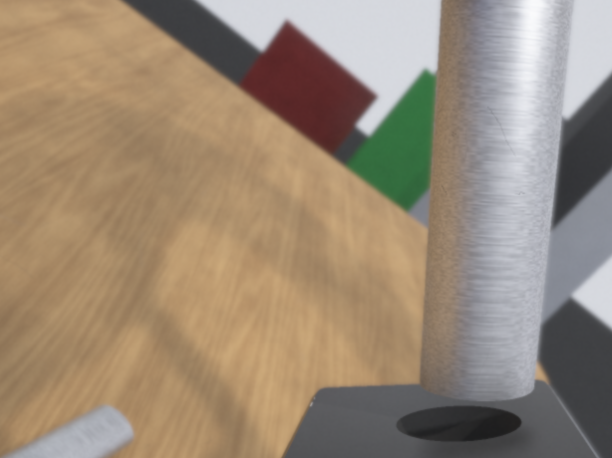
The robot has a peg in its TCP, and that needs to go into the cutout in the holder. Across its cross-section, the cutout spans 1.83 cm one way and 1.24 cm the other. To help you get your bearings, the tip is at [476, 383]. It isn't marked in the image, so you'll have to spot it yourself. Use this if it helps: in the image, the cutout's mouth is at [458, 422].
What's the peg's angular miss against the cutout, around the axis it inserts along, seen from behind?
4 degrees counterclockwise

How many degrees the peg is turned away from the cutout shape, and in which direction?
4° counterclockwise

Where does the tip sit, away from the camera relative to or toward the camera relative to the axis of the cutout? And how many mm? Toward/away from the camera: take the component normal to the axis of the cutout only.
away, 3.5 mm

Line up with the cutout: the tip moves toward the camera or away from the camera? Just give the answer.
toward

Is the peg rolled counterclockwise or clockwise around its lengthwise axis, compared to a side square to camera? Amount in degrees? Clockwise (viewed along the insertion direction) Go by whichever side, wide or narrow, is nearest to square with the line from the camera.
counterclockwise, 12 deg

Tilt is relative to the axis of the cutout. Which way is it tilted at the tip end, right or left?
left

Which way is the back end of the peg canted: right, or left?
It's canted right.

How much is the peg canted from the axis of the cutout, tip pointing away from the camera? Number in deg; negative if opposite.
5

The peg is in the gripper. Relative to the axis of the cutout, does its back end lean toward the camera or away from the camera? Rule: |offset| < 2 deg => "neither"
toward

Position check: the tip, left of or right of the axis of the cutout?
right

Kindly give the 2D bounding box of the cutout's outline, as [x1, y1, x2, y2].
[396, 405, 521, 441]

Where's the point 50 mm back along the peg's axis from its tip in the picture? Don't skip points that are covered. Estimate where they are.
[505, 30]

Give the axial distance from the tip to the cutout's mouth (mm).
4.6 mm

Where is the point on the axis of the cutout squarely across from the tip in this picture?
[458, 392]

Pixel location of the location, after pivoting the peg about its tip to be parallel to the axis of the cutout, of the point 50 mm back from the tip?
[470, 37]
